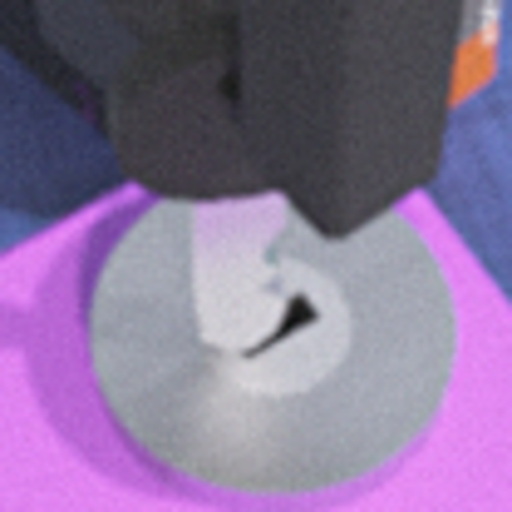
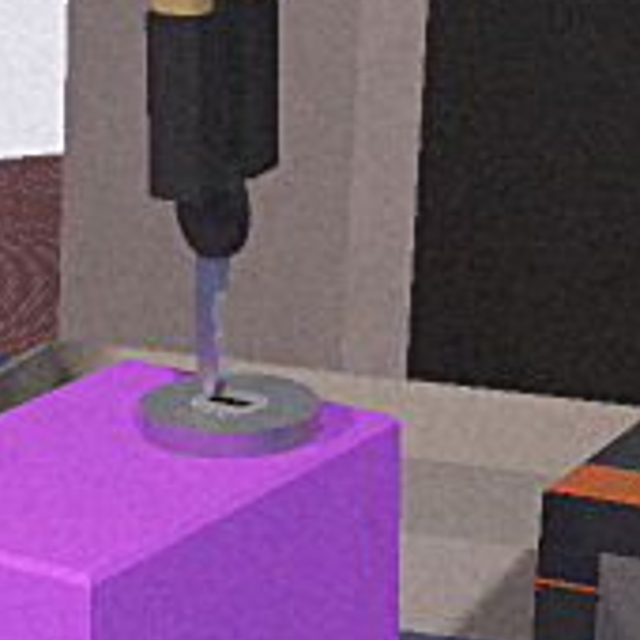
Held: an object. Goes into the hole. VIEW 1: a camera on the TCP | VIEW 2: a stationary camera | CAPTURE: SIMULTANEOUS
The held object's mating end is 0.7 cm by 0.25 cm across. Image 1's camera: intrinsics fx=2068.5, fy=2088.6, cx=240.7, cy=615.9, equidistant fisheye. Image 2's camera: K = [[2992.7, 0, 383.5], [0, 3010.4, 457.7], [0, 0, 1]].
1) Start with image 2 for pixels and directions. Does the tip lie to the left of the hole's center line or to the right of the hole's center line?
left
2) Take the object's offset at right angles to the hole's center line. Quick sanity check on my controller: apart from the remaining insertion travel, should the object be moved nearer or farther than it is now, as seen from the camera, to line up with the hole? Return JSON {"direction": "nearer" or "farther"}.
{"direction": "nearer"}
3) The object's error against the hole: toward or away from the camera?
Away
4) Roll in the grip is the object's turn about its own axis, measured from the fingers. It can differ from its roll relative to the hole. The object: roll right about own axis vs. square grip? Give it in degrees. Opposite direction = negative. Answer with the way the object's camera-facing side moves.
-27
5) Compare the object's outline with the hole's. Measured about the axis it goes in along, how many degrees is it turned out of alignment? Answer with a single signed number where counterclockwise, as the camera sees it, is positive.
-22 degrees
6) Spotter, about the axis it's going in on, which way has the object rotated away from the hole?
Clockwise
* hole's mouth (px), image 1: (274, 325)
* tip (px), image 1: (240, 336)
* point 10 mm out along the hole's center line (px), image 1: (276, 265)
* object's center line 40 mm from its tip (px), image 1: (240, 54)
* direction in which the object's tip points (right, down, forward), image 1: [0.00, 0.35, 0.94]
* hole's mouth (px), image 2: (229, 401)
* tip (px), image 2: (214, 392)
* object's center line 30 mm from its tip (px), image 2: (211, 223)
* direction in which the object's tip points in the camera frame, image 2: [-0.01, 0.94, 0.35]
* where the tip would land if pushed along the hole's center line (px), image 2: (214, 397)
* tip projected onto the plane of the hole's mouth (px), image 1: (240, 342)
